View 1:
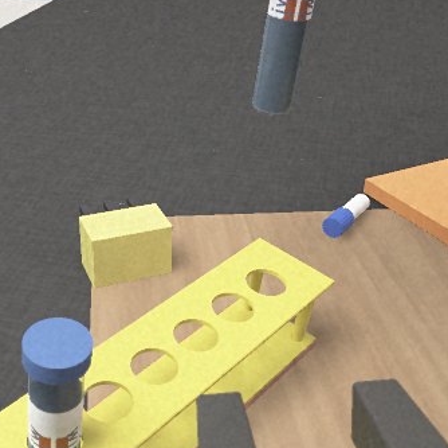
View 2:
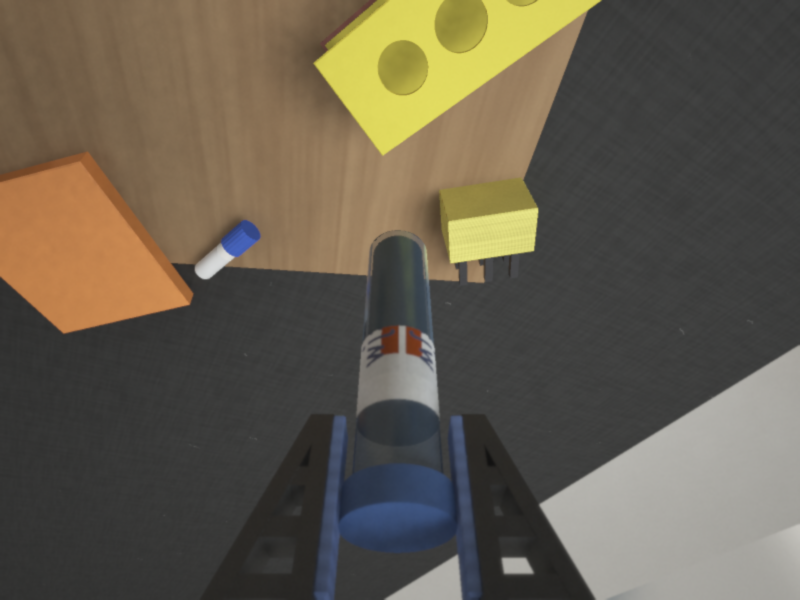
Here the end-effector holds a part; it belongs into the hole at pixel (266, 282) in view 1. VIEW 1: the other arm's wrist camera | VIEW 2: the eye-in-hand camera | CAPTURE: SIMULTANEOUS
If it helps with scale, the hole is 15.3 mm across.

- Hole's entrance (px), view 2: (402, 68)
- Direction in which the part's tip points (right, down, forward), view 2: [0.00, -0.67, 0.74]
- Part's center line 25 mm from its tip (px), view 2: (397, 322)
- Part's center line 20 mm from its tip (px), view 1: (281, 54)
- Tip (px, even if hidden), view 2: (397, 252)
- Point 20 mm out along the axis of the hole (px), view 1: (277, 238)

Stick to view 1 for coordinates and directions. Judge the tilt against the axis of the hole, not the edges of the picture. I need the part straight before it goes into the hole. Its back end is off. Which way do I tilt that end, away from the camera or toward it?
Toward the camera.

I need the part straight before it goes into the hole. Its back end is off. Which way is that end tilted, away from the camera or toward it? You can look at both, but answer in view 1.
Away from the camera.
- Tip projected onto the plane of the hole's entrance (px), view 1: (244, 231)
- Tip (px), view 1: (271, 109)

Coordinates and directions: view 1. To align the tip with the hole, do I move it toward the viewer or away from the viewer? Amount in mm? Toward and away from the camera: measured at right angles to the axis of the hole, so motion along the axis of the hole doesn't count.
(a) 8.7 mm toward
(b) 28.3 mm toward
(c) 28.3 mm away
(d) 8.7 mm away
b
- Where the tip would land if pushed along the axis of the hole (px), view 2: (397, 167)
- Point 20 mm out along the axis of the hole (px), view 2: (403, 85)
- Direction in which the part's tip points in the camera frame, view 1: [-0.08, 0.85, 0.51]
